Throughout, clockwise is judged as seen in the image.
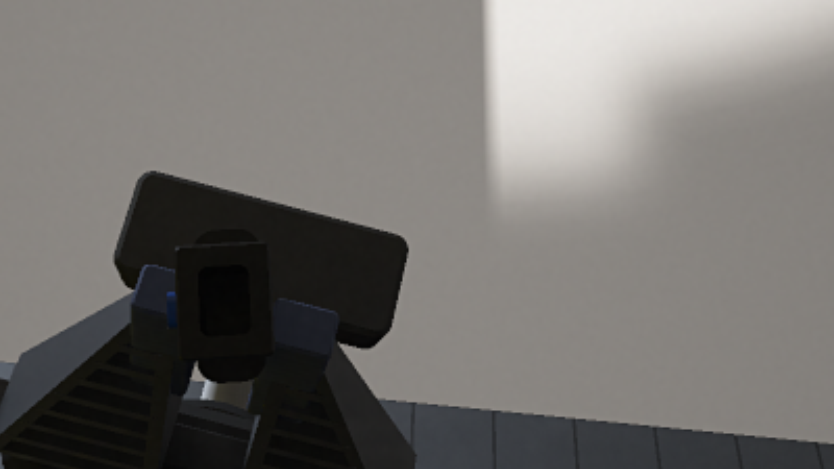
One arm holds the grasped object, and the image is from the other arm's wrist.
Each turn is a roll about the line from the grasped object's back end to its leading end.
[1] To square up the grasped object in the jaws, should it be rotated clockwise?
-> Yes
